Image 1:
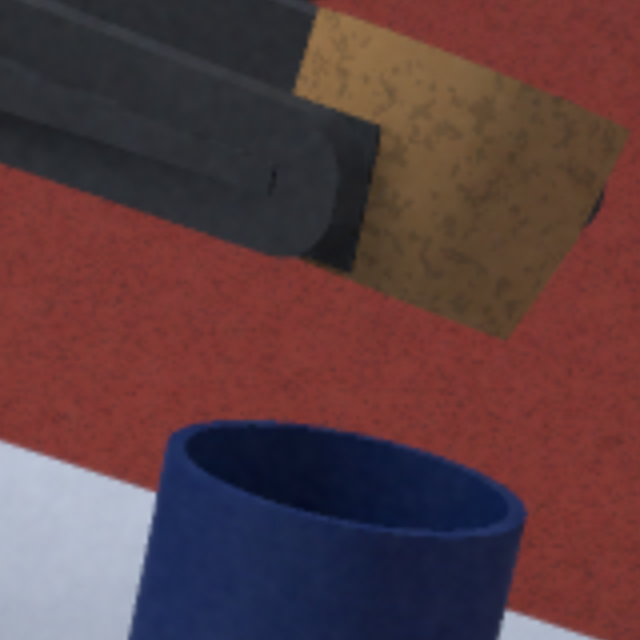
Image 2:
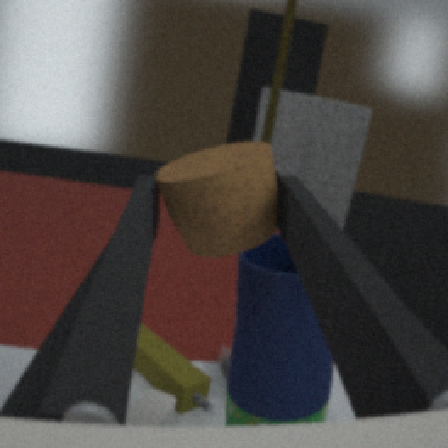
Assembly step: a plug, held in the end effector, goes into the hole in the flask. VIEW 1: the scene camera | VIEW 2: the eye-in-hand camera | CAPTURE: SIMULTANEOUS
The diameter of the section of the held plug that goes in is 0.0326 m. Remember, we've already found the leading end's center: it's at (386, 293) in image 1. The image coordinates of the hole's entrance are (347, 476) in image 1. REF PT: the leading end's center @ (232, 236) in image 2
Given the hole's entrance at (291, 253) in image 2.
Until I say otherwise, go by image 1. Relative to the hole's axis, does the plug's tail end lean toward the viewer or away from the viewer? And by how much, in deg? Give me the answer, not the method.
12° away

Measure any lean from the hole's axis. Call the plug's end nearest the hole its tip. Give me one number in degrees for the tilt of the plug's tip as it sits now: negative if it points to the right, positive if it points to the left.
+10°

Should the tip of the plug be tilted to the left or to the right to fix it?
The tip should be tilted to the right.

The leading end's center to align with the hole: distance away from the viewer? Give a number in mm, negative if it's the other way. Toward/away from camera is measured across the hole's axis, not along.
-27.6

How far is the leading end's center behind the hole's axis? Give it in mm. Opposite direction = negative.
27.6

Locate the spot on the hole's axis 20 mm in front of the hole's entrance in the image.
(389, 280)

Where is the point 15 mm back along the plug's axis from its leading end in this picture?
(441, 155)

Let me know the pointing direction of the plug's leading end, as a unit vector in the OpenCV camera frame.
[-0.36, 0.91, 0.20]

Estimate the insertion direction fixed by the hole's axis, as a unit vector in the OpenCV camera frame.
[-0.18, 0.90, 0.39]

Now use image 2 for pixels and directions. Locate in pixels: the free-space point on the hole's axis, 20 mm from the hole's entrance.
(295, 196)

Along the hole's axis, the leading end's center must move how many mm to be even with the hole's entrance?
12.7 mm

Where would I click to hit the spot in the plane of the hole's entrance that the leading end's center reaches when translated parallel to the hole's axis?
(231, 275)

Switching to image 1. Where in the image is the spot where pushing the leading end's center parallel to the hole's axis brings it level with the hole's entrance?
(361, 411)
